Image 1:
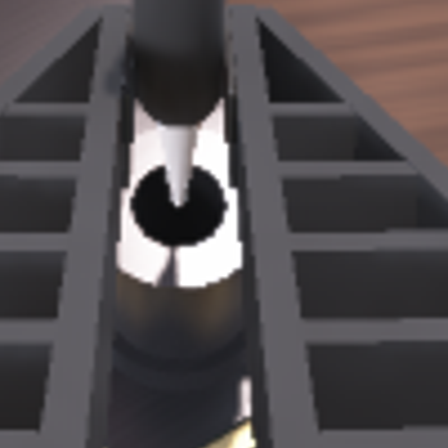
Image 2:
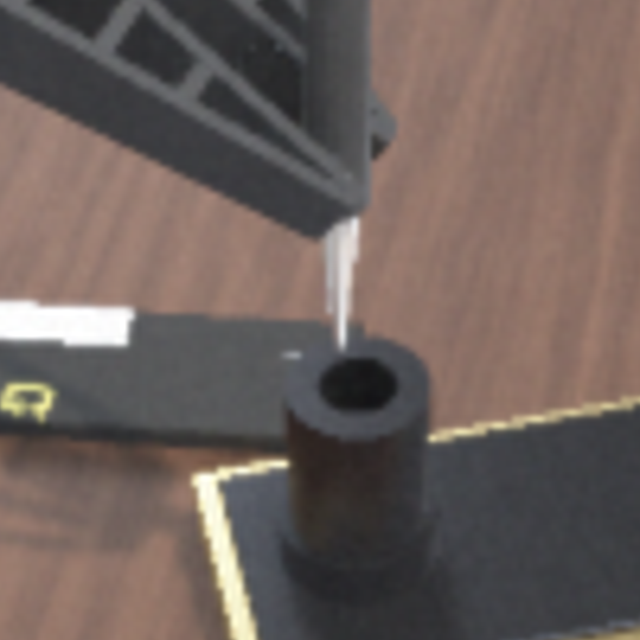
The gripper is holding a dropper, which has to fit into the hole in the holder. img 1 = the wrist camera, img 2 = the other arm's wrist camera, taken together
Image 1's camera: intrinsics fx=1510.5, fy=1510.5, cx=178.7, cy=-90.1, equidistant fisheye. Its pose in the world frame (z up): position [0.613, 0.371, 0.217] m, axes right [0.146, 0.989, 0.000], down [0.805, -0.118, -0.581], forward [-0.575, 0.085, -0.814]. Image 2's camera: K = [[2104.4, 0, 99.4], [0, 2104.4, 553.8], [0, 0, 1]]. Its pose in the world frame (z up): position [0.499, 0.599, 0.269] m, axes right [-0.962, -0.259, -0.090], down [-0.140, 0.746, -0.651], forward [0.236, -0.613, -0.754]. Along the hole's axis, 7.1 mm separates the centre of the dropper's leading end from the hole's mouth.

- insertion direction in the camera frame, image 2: [0.09, 0.65, 0.75]
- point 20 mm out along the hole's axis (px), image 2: (358,283)
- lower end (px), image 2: (339,345)
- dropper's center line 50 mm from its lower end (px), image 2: (337,58)
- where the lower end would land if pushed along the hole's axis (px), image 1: (178,226)
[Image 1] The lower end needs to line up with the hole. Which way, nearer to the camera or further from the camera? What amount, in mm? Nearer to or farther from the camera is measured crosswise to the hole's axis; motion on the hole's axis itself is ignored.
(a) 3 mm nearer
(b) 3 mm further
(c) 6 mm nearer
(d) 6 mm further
b
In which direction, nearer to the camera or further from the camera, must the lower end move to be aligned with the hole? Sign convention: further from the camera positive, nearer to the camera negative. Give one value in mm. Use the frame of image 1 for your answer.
3
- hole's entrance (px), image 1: (179,204)
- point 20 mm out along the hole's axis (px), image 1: (179,129)
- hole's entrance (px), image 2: (358,385)
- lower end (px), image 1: (178,201)
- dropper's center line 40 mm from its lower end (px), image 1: (179,23)
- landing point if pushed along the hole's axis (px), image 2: (339,381)
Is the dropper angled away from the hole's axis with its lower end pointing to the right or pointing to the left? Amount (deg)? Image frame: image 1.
left, 0.1 degrees
